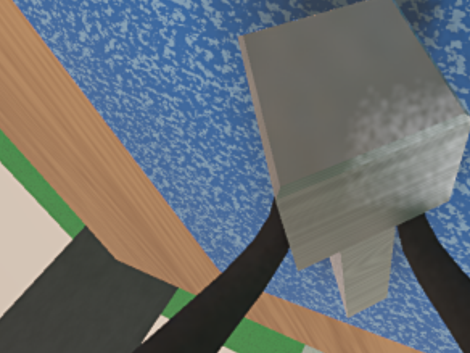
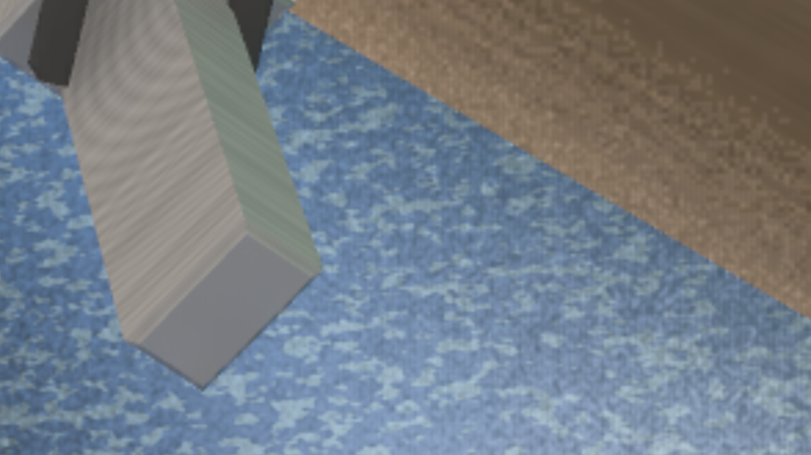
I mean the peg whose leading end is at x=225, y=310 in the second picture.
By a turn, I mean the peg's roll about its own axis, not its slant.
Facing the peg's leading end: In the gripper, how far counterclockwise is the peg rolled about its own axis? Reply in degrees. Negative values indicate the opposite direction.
-22

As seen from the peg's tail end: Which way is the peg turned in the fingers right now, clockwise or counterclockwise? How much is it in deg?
22° counterclockwise

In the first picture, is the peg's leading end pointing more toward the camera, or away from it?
away

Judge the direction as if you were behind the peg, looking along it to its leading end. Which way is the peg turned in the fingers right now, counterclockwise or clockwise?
counterclockwise
